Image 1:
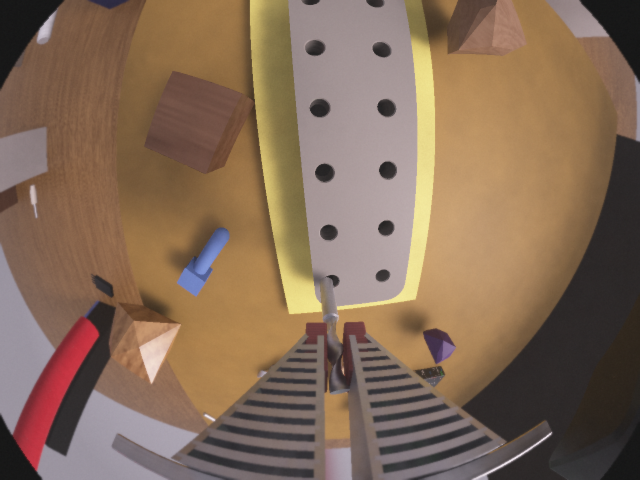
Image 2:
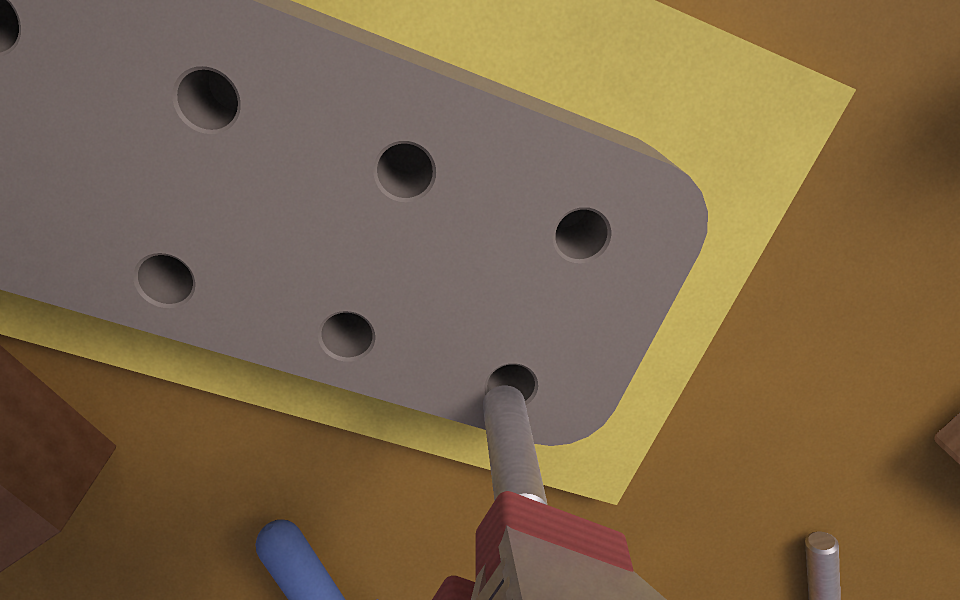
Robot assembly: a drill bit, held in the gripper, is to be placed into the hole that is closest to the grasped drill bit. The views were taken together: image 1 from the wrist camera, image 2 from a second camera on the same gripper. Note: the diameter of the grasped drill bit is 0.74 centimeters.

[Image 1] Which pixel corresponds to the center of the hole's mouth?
(331, 281)

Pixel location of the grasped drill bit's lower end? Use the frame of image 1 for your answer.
(325, 281)

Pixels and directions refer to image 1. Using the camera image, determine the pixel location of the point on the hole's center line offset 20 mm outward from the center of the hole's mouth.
(335, 305)

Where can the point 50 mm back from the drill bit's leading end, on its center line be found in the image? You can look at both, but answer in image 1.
(335, 356)

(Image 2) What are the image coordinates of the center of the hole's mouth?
(511, 386)

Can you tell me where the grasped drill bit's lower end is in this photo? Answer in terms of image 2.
(503, 401)

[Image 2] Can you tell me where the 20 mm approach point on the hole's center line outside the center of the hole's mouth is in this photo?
(525, 457)

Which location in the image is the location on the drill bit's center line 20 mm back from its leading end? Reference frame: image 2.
(515, 473)

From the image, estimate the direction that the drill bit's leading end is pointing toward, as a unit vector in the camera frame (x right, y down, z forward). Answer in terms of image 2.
[-0.06, -0.41, 0.91]

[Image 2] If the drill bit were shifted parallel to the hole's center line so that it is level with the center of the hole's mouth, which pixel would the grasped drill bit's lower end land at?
(503, 400)

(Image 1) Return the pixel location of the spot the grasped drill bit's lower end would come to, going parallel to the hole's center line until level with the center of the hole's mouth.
(325, 281)

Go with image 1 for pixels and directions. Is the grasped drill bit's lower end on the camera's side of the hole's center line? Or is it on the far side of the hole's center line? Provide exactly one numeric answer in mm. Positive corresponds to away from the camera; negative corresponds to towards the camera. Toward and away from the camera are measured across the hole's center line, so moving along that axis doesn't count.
-0.5
